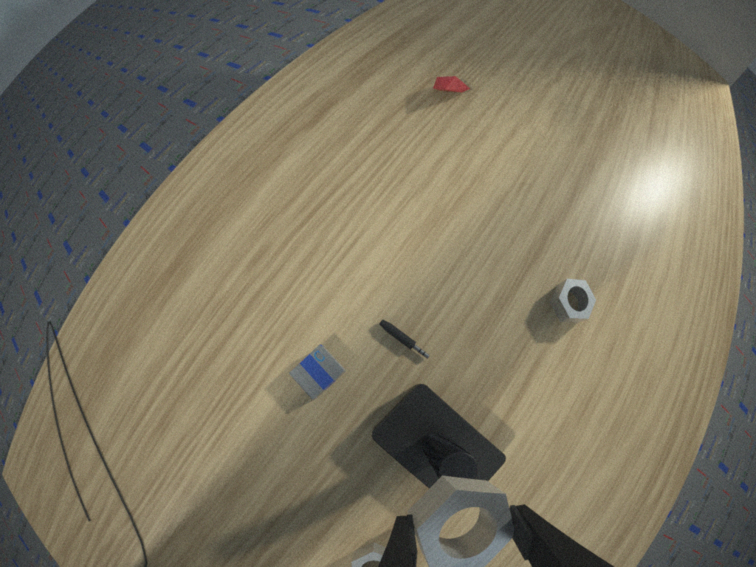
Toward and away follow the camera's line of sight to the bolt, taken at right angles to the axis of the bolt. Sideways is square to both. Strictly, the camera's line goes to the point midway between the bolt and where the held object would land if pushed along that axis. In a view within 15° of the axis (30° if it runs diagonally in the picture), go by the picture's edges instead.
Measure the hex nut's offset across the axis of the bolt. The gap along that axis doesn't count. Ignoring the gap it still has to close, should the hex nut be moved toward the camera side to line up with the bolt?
Yes
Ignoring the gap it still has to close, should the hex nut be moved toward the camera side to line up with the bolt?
Yes
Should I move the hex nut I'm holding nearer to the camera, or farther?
I should move it nearer.
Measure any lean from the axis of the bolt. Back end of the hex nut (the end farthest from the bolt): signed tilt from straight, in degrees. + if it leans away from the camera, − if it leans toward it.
5°
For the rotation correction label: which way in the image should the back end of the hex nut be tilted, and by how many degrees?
Left, 4°
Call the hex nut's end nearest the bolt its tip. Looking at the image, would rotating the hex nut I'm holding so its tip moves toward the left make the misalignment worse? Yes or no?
Yes
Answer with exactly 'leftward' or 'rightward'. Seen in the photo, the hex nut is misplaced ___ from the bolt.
leftward
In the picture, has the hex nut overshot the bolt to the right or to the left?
It has overshot to the left.
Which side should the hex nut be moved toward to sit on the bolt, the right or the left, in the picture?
right
